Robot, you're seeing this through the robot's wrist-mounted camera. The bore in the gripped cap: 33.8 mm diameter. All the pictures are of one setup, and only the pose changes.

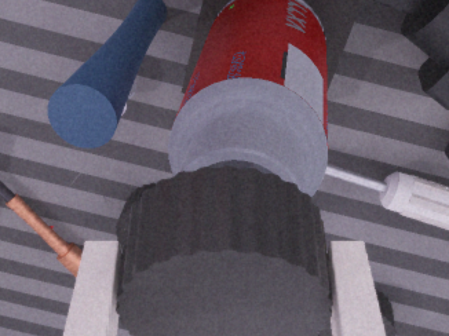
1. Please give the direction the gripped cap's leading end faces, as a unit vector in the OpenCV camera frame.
[0.00, -0.78, 0.62]

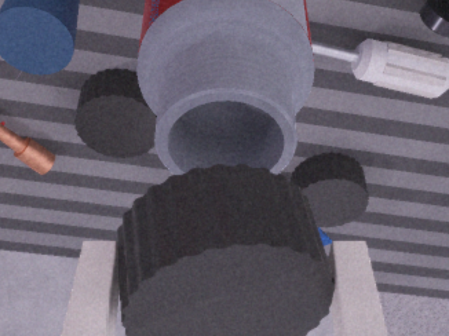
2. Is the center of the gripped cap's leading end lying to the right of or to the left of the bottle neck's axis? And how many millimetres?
Left, 2.1 mm
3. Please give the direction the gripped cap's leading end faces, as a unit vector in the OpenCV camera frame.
[-0.15, -0.75, 0.64]

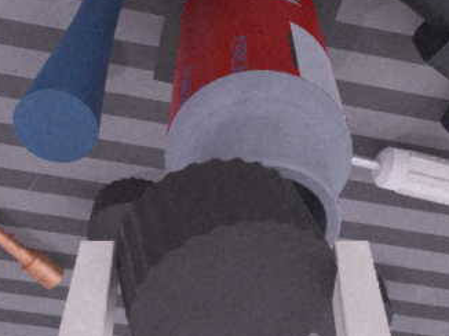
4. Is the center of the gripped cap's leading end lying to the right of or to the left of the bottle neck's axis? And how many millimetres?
Left, 10.7 mm
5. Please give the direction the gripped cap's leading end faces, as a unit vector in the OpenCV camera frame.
[-0.26, -0.62, 0.74]

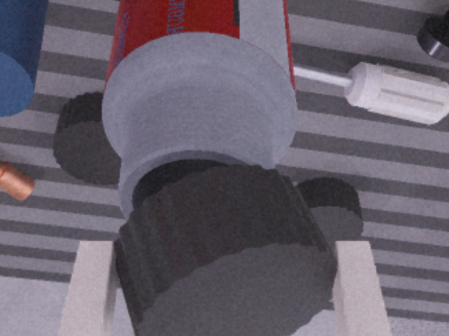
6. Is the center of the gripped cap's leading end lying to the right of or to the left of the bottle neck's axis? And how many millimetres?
Right, 2.9 mm
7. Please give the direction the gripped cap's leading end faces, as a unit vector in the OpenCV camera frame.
[-0.32, -0.75, 0.58]

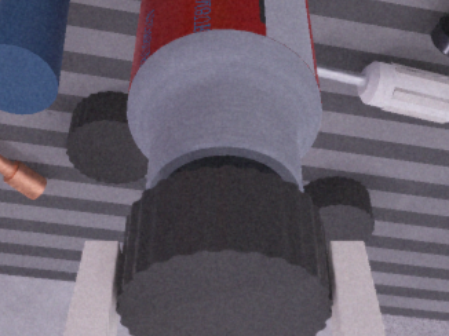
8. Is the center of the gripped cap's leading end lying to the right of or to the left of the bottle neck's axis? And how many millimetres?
0.0 mm
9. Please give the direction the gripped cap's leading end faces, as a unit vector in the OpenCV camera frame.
[0.00, -0.78, 0.62]

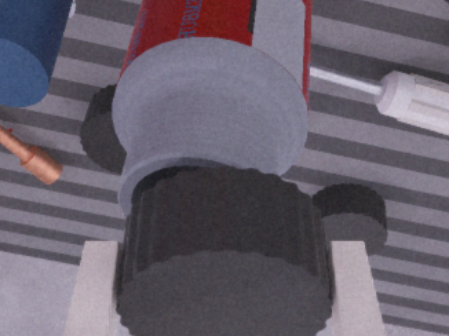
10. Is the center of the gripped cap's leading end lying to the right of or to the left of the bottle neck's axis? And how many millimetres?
Right, 6.5 mm
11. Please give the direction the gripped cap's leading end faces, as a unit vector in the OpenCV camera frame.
[0.00, -0.78, 0.62]
